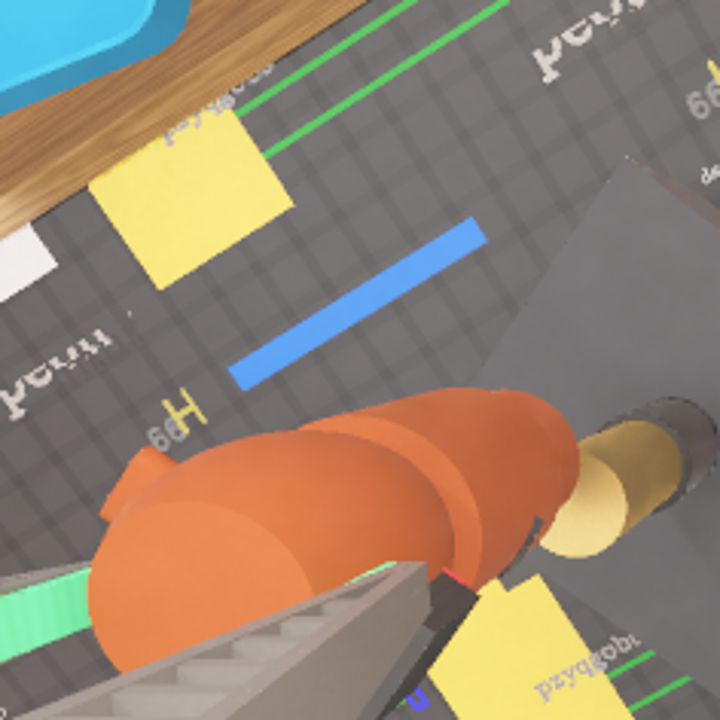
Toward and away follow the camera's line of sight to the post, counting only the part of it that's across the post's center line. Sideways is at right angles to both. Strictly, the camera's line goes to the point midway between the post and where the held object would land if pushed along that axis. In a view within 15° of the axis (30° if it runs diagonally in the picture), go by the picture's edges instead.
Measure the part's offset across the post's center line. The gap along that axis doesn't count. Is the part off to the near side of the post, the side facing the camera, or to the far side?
far
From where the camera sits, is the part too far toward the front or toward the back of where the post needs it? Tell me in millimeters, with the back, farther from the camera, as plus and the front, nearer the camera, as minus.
+2.3 mm
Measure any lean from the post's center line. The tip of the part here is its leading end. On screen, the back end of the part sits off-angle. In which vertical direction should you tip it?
Up
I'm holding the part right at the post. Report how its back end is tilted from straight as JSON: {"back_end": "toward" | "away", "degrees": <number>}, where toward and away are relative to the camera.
{"back_end": "toward", "degrees": 2}
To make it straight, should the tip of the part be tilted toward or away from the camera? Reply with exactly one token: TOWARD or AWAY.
TOWARD
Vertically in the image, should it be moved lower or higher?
Lower
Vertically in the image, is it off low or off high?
High
